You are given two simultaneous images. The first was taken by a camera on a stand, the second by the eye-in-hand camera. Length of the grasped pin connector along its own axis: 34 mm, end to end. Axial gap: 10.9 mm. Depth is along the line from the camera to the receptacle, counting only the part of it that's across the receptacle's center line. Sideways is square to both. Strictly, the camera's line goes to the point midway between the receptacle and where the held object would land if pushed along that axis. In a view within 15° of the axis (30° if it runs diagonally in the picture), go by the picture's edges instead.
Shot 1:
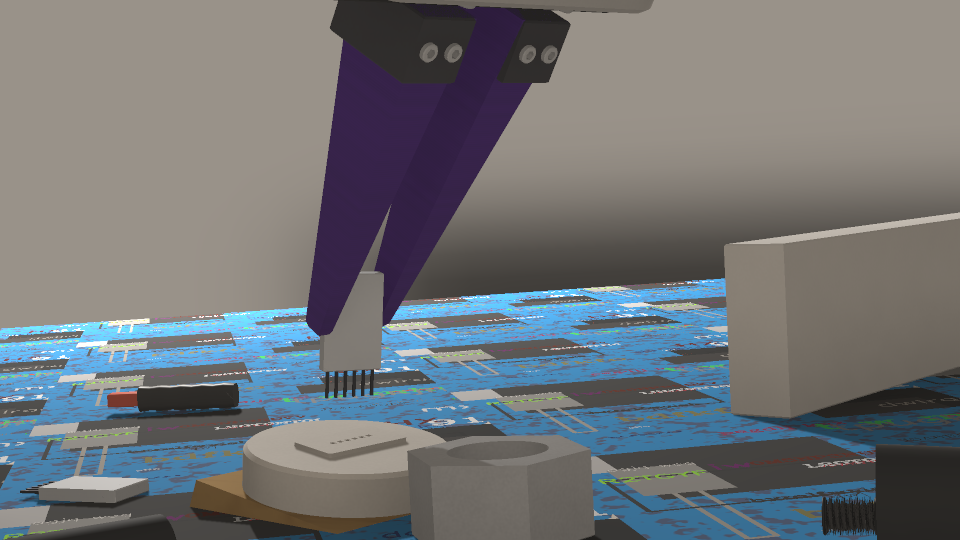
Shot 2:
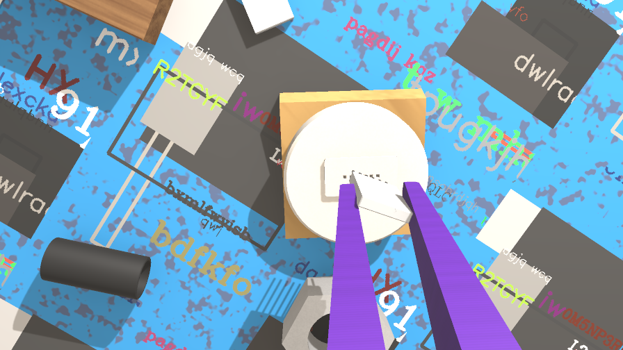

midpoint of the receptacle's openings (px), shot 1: (350, 439)
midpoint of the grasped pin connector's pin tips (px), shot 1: (349, 396)
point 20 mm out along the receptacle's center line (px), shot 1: (353, 366)
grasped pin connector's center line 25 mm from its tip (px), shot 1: (352, 305)
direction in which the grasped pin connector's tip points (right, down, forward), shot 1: [-0.04, 0.99, 0.16]
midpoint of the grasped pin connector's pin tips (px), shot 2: (369, 177)
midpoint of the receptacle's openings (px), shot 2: (361, 176)
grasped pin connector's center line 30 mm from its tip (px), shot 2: (383, 205)
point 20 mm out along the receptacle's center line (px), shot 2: (368, 193)
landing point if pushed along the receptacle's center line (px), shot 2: (365, 168)
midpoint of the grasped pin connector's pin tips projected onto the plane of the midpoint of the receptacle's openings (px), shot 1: (348, 436)

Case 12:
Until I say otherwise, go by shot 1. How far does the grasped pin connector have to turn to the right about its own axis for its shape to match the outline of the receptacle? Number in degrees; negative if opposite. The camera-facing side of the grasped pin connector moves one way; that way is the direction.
22

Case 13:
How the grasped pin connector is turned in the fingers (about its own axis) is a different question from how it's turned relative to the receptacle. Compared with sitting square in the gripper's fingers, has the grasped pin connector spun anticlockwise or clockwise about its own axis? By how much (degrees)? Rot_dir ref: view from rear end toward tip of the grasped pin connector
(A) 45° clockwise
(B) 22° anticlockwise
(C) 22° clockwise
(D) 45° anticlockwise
C

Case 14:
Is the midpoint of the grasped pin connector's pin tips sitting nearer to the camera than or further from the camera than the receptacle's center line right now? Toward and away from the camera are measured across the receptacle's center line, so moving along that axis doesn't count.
further

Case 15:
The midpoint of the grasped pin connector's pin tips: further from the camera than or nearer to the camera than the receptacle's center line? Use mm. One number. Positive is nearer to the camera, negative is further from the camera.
-3.3
